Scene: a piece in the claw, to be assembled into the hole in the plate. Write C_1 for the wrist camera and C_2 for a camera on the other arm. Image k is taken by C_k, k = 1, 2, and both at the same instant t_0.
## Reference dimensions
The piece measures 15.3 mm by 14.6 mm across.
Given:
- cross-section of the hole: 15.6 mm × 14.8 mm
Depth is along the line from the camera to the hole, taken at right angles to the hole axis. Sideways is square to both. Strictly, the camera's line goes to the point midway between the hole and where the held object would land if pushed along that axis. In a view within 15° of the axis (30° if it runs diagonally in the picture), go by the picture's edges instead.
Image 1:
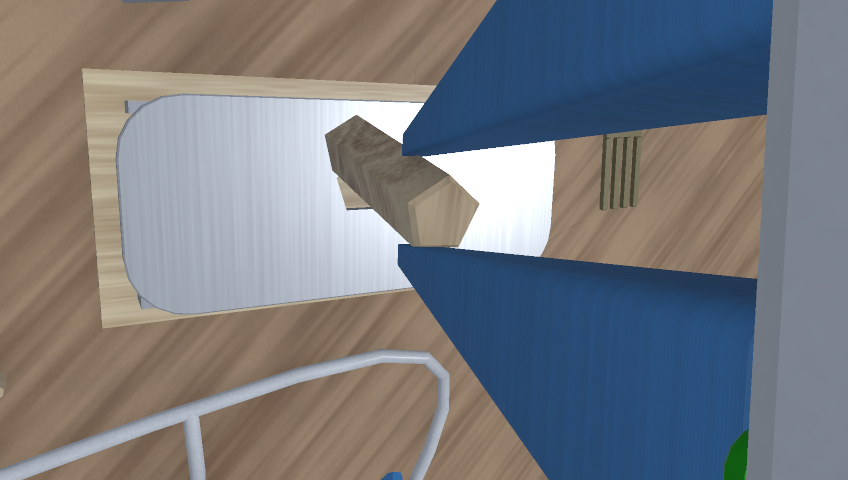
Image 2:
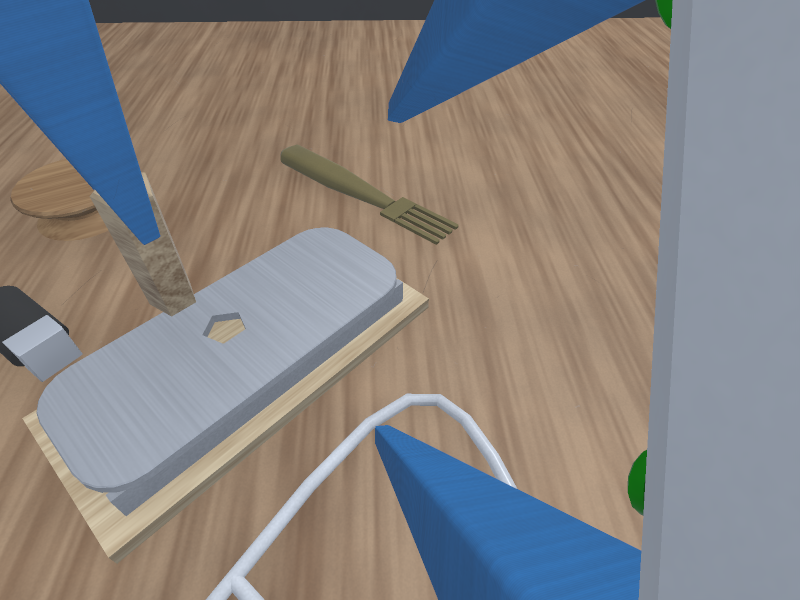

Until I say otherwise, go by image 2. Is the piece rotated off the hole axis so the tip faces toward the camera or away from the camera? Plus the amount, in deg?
away, 12°

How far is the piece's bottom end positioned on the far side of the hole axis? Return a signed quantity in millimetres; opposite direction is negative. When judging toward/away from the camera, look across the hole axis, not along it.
+9.4

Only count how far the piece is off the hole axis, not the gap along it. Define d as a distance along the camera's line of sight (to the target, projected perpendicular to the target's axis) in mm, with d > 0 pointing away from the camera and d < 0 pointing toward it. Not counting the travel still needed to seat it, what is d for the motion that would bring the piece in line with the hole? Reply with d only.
-9.4

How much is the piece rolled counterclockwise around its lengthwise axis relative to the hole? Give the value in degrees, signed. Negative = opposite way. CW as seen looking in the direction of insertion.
-2

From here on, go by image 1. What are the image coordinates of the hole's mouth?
(362, 186)

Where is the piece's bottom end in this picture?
(351, 145)

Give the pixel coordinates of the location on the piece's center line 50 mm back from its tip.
(437, 212)

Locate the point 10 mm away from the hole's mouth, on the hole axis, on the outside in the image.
(377, 190)

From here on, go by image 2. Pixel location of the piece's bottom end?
(174, 298)

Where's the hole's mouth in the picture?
(224, 326)

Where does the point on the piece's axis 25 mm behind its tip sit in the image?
(153, 254)

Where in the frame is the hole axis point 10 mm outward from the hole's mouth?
(217, 308)

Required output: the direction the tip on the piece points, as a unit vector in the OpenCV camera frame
[-0.12, 0.55, 0.83]

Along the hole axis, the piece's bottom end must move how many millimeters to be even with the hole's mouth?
12.8 mm

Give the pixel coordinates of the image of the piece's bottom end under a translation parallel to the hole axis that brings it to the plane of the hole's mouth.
(186, 322)

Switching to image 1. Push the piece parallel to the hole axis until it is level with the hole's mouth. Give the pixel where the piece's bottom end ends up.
(333, 142)
